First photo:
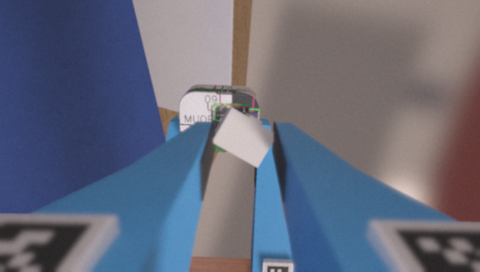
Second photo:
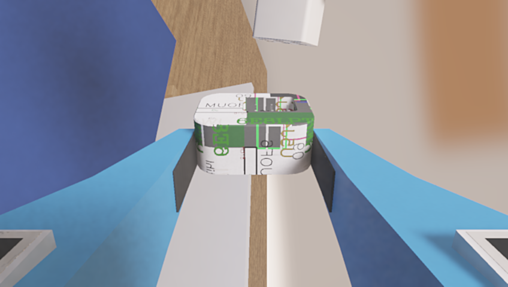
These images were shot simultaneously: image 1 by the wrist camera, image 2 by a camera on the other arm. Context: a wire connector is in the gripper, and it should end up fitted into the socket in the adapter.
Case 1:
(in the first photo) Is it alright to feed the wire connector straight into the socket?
No. Tilt the wire connector's rear end 6 degrees left and 13 degrees farther from the camera, pivoting on its leading end. Turn it 29 degrees counterclockwise, as seen from its rear end. Shift the wire connector 4.9 mm left and 0.8 mm farther from the camera. Then slide it straight in.
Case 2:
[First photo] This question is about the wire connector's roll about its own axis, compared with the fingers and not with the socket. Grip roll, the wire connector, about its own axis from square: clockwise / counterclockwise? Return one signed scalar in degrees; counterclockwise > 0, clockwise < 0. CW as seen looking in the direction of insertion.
-30
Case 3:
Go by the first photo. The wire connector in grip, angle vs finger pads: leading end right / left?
Left
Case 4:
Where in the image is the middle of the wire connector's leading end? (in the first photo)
[238, 131]
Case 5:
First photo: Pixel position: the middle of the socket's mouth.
[229, 117]
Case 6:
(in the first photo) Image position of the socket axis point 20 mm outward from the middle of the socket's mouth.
[227, 130]
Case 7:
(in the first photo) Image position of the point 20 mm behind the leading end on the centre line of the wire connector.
[244, 138]
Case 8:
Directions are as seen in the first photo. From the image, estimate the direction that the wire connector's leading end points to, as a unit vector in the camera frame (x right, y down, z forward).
[-0.12, -0.14, 0.98]
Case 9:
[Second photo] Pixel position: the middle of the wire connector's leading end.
[285, 42]
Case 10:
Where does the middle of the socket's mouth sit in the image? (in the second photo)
[269, 103]
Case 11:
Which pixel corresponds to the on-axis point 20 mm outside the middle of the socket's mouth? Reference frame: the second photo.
[270, 48]
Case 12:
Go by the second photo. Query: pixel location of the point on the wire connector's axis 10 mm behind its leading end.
[289, 11]
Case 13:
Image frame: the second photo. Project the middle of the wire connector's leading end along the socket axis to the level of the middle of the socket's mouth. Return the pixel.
[282, 103]
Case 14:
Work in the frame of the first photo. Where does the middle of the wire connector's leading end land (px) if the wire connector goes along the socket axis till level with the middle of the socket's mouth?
[239, 117]
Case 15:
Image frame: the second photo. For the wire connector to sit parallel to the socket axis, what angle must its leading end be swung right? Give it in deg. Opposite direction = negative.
+7
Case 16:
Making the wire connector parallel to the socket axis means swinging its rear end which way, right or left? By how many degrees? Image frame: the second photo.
Left, 7 degrees
